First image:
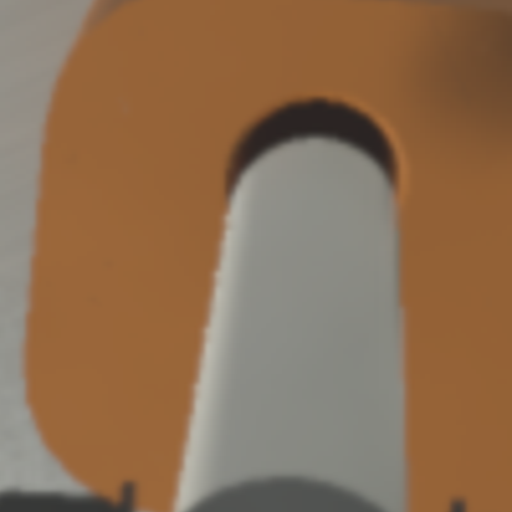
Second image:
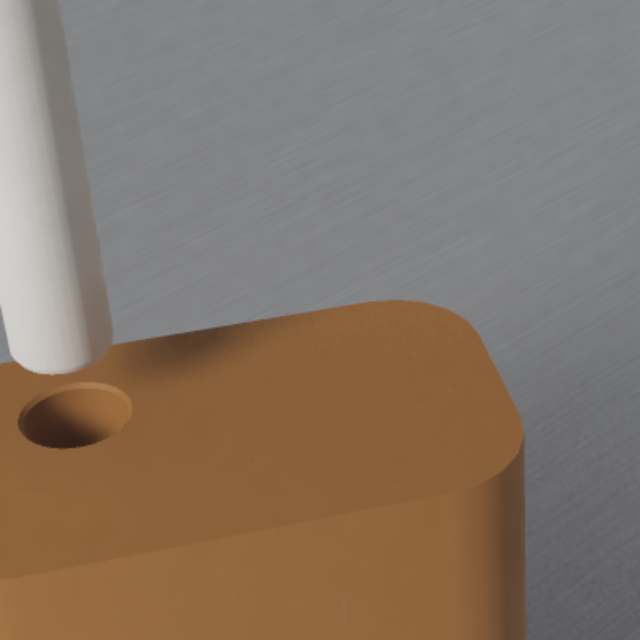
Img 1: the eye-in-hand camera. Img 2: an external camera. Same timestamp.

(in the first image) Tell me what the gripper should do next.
It's lined up and straight, so slide it straight in.
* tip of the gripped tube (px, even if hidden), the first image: [313, 218]
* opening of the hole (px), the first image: [315, 182]
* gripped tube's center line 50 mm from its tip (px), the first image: [296, 450]
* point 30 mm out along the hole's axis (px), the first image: [307, 297]
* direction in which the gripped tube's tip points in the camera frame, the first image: [0.15, -0.42, 0.89]
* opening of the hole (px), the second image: [75, 414]
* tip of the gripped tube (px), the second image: [63, 348]
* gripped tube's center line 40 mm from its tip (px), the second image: [5, 33]
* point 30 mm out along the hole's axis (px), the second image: [35, 196]
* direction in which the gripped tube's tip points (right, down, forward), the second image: [0.02, 0.83, 0.55]
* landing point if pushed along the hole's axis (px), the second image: [75, 415]
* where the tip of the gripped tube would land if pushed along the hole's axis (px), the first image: [315, 184]
